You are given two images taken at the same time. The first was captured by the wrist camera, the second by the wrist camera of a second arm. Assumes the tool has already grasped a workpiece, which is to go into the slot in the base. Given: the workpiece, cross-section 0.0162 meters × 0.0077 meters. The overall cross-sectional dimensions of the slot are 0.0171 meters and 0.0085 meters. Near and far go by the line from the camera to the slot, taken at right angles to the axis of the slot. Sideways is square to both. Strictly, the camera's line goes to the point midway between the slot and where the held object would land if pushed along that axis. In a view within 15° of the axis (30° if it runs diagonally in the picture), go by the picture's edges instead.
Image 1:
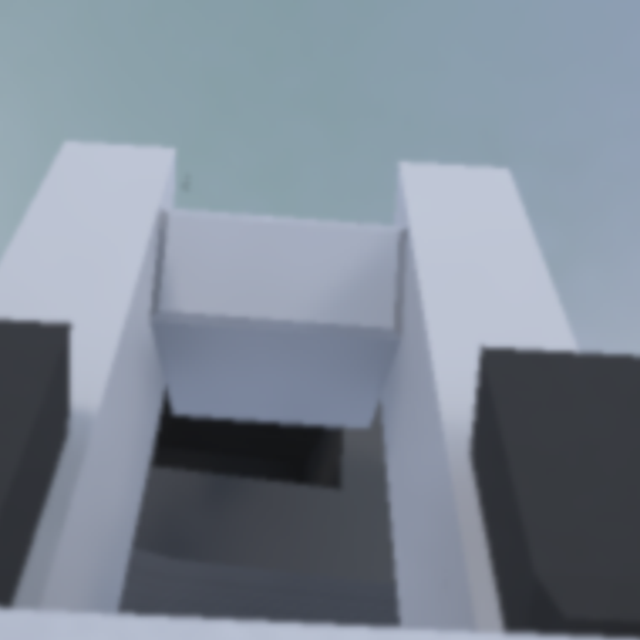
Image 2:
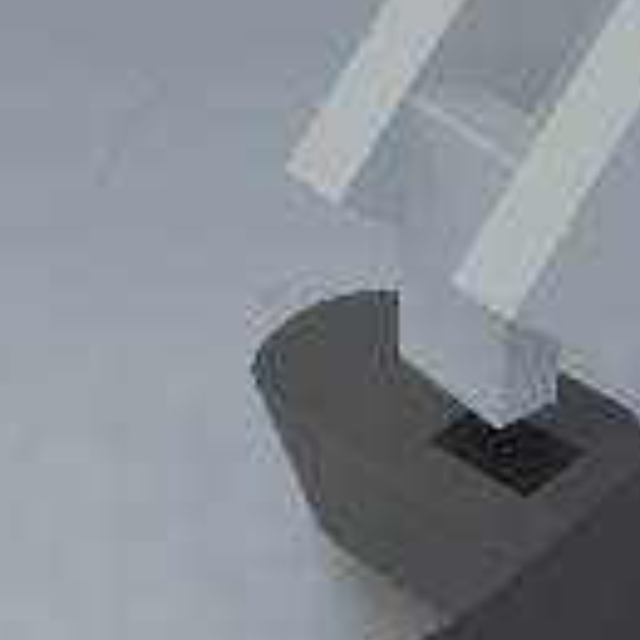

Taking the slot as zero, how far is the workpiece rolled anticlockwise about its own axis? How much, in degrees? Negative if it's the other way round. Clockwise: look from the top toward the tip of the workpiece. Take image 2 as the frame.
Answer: 0
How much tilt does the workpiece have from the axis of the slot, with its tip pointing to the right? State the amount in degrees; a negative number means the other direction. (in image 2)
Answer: -17
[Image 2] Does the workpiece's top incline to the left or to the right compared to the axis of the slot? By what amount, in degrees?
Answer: 17 deg right
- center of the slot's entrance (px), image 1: (250, 433)
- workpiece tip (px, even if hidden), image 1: (275, 377)
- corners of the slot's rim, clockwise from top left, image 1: (160, 377), (344, 401), (341, 490), (151, 466)
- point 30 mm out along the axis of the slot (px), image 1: (331, 279)
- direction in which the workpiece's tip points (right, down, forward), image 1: [-0.05, 0.35, 0.94]
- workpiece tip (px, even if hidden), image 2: (475, 381)
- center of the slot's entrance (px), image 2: (505, 446)
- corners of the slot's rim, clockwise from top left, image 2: (426, 440), (485, 397), (585, 451), (526, 498)
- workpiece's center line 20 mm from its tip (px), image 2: (486, 227)
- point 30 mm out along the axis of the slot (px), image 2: (433, 230)
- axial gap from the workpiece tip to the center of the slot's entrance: 10.3 mm
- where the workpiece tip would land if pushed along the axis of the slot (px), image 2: (499, 450)
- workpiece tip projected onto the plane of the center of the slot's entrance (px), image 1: (251, 424)
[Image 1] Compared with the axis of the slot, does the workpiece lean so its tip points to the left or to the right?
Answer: right
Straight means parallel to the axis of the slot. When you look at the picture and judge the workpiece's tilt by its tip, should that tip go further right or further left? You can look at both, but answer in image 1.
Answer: The tip should go further left.
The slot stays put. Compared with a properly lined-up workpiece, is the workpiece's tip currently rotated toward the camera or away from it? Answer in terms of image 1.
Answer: The tip is rotated 16° away from the camera.
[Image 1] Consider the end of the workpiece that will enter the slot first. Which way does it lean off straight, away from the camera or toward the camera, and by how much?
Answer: Away from the camera, 16°
